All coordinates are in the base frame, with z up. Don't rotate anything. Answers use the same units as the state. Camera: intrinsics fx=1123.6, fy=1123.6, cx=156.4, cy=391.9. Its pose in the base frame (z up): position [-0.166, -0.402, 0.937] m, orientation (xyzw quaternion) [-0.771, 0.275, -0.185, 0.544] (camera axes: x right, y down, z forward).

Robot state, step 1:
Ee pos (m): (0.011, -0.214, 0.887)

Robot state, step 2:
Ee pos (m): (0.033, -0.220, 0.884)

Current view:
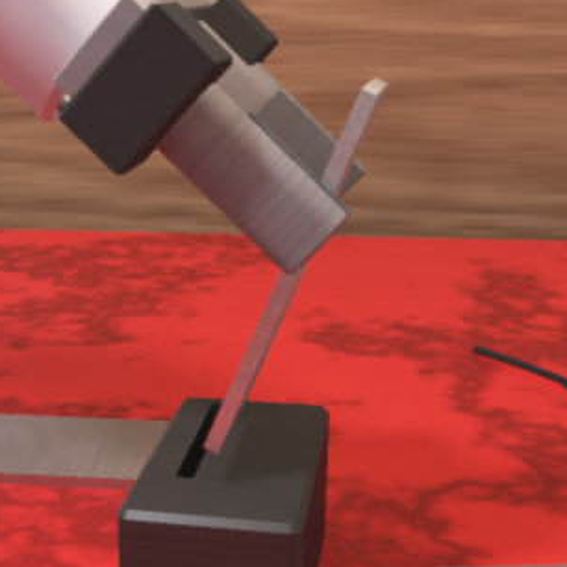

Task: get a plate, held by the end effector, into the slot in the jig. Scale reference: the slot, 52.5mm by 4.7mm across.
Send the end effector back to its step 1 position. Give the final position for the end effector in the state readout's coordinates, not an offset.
(0.011, -0.214, 0.887)
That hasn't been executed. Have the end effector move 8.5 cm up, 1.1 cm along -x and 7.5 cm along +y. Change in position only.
(-0.011, 0.075, 0.085)
